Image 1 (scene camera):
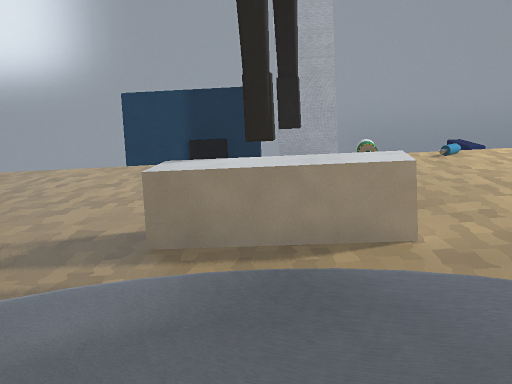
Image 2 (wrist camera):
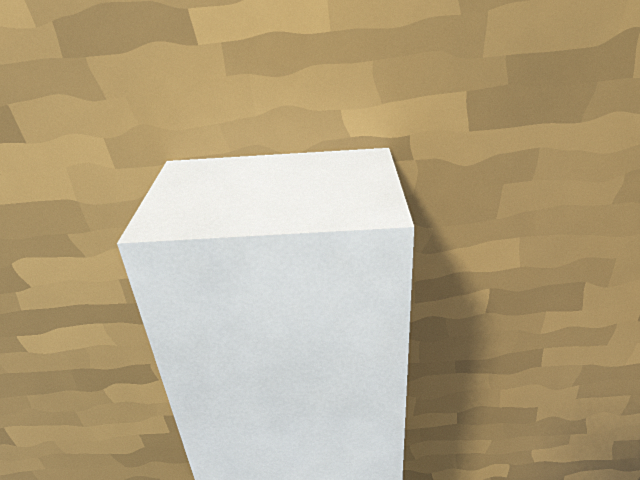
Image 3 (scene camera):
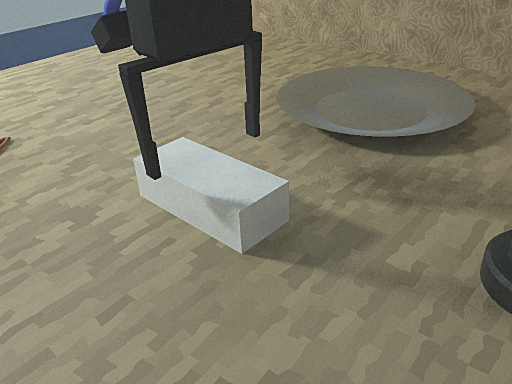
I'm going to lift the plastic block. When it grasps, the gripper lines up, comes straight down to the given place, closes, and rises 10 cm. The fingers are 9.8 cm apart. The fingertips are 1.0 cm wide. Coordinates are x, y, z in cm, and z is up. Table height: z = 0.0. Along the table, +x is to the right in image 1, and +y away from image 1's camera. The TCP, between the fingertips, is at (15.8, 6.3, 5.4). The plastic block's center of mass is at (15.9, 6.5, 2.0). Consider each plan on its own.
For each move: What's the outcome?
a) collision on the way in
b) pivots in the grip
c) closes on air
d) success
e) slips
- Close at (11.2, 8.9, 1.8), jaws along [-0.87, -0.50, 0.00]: e
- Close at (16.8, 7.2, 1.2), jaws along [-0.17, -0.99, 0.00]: d
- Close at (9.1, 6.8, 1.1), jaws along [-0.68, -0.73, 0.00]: e
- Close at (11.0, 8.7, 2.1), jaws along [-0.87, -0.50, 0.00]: e
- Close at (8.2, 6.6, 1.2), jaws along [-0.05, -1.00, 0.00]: c
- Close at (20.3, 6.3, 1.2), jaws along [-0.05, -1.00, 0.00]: d
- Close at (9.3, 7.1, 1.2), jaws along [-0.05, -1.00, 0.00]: d
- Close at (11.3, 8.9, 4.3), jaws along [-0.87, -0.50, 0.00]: c
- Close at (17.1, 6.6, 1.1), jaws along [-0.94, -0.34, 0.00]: a
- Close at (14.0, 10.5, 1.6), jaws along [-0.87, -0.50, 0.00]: a
